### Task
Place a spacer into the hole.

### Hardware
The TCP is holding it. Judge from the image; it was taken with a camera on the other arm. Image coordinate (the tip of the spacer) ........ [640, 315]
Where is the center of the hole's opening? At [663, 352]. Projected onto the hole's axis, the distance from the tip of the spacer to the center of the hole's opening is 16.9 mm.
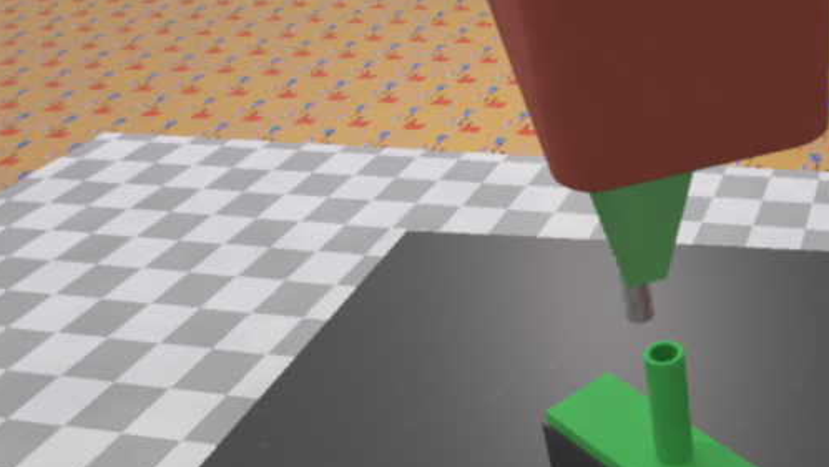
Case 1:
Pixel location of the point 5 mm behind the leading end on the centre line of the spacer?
[637, 299]
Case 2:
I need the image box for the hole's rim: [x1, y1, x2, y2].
[649, 343, 677, 361]
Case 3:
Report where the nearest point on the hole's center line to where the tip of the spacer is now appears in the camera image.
[658, 301]
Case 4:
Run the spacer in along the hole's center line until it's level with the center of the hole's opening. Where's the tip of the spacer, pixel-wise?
[646, 366]
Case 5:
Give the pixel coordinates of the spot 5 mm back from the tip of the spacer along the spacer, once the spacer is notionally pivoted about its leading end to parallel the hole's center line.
[638, 298]
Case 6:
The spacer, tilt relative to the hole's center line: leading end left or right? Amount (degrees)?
right, 2.3 degrees
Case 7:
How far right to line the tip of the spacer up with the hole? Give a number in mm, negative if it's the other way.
4.9
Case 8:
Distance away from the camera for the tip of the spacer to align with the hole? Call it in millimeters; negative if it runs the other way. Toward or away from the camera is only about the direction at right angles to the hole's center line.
5.3
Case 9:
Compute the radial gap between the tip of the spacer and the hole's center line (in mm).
7.2 mm
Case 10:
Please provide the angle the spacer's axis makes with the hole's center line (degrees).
2.3 degrees
